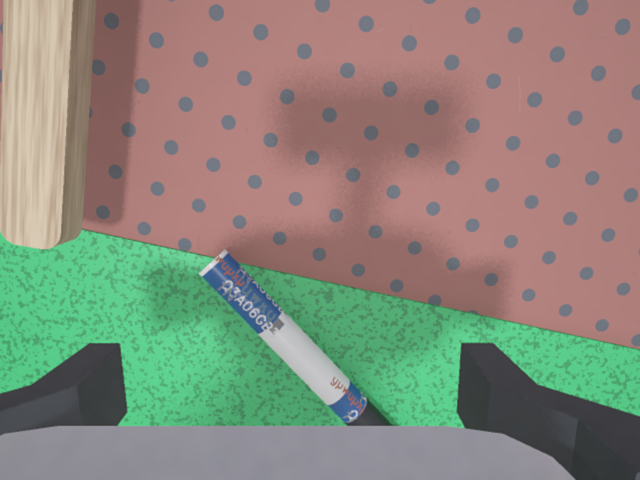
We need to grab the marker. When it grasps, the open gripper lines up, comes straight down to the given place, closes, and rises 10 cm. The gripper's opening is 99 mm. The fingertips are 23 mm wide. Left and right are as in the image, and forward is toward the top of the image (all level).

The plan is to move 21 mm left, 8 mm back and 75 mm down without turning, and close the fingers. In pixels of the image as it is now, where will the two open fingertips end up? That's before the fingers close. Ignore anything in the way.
(152, 310) and (362, 309)

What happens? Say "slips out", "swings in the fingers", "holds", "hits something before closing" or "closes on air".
holds

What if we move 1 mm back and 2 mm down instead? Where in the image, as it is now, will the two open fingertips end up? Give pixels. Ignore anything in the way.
(127, 377) and (456, 376)

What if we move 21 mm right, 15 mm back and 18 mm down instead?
(211, 391) and (500, 391)

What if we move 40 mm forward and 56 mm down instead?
(177, 215) and (422, 214)

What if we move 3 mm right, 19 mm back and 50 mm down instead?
(188, 358) and (425, 358)
